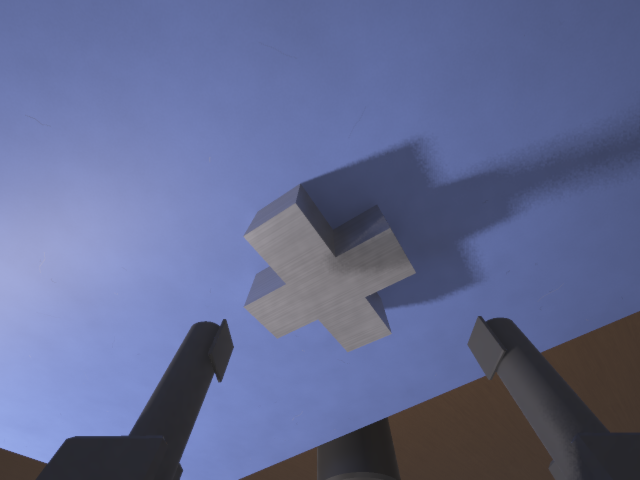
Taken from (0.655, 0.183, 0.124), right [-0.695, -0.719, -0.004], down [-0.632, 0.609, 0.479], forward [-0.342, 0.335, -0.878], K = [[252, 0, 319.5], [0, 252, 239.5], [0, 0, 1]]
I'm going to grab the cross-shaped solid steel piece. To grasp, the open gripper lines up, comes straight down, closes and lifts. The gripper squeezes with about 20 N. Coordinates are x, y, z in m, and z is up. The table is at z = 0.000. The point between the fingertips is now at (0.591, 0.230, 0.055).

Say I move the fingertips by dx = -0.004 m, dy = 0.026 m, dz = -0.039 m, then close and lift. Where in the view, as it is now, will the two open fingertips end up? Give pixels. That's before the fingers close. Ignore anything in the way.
(230, 304) and (397, 302)

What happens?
It swings in the fingers, since they grip too far from its center of mass.

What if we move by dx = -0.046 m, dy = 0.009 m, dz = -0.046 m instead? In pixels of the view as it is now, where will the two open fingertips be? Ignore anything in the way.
(305, 318) and (456, 317)
